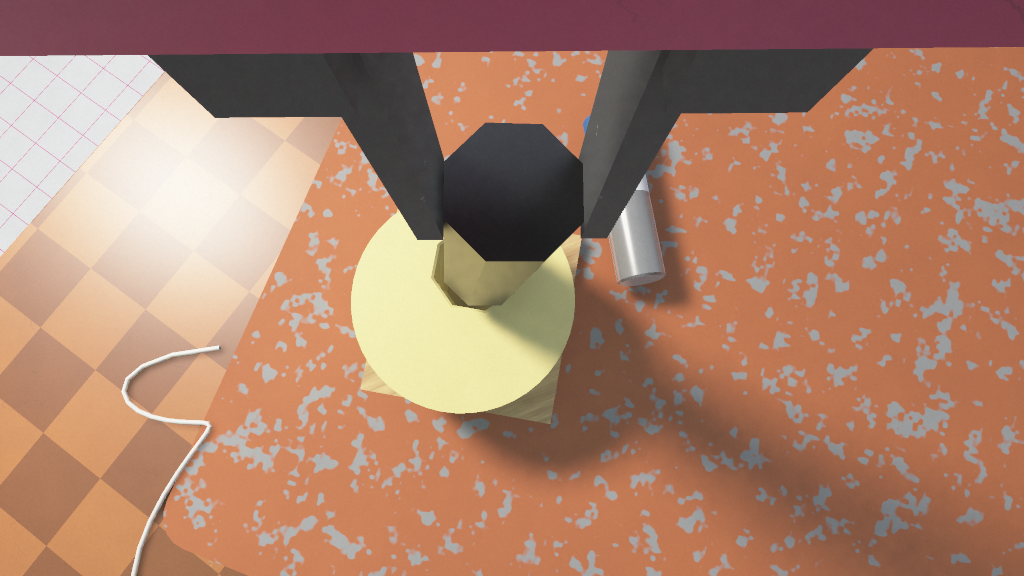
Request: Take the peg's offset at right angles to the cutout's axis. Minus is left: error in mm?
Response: 4 mm

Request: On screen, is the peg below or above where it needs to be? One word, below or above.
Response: below

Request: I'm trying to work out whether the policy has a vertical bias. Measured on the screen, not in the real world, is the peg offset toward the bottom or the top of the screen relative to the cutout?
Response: Bottom

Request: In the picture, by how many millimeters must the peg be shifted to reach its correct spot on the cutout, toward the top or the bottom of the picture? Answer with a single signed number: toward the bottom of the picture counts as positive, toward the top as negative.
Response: -1 mm

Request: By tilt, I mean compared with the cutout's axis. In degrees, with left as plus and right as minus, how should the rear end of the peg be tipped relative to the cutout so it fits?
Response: +6.8°

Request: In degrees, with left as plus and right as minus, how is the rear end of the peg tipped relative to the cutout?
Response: -6.8°

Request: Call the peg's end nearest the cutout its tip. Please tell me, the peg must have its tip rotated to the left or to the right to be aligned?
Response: To the right.
